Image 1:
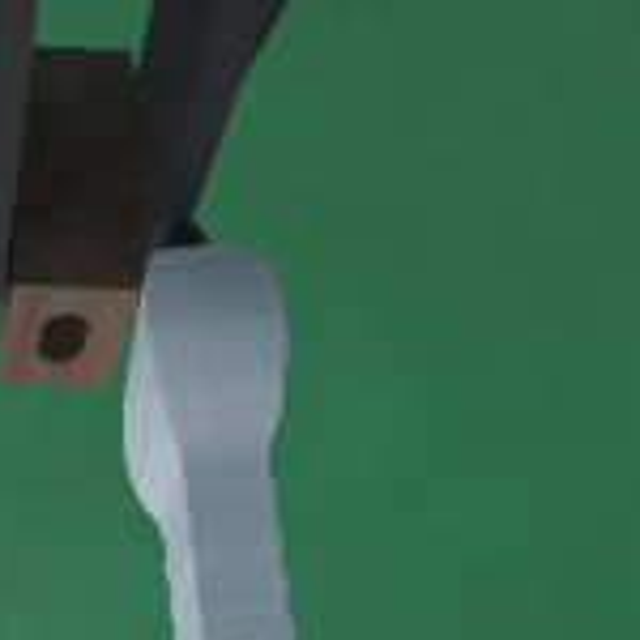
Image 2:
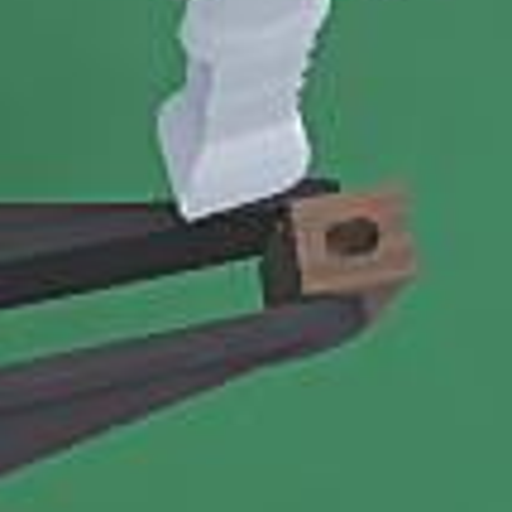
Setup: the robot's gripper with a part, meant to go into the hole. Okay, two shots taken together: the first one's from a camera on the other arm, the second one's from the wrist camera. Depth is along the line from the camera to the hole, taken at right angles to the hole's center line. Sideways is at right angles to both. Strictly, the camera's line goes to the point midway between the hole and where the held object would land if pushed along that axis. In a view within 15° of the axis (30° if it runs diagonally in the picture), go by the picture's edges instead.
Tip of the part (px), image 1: (181, 239)
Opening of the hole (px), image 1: (62, 339)
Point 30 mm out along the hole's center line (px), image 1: (67, 587)
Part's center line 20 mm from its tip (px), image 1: (203, 418)
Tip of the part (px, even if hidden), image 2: (222, 196)
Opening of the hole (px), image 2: (352, 237)
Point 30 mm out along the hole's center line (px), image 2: (406, 157)
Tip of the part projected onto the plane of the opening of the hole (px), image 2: (220, 201)
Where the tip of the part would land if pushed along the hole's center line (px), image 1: (180, 220)

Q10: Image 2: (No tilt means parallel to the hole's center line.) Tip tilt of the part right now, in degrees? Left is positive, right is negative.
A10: -5°

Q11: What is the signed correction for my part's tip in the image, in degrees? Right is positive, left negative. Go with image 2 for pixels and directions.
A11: -5°

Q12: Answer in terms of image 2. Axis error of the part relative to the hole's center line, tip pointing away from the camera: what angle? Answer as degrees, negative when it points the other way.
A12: -1

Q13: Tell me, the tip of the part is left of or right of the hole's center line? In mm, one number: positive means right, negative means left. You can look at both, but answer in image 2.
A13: -20.3

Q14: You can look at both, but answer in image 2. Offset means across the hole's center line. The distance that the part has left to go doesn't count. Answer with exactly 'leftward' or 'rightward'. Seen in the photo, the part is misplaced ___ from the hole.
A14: leftward
